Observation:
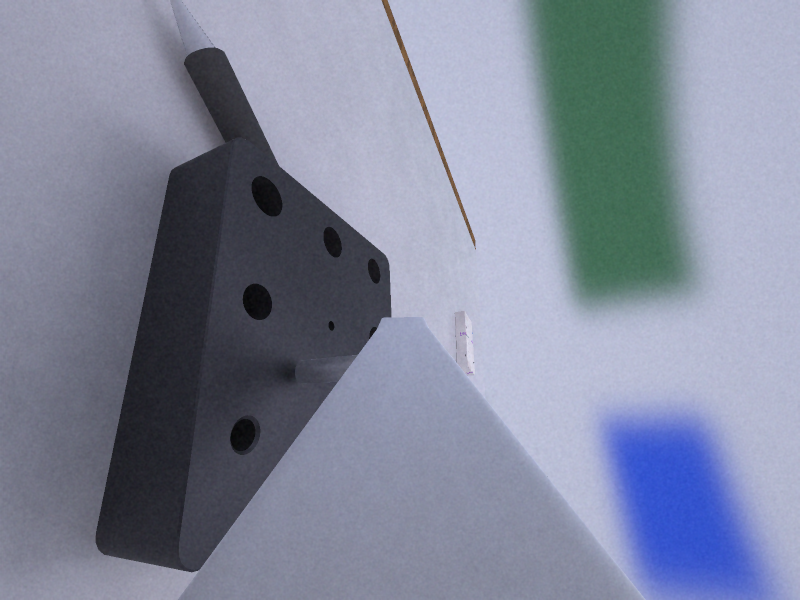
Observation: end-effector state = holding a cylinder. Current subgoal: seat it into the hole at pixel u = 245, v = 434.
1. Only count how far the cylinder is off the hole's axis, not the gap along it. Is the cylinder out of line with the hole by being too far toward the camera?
No
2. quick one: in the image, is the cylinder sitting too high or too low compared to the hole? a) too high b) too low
a
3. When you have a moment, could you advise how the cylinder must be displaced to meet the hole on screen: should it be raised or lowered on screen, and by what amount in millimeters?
Lowered, 15.5 mm
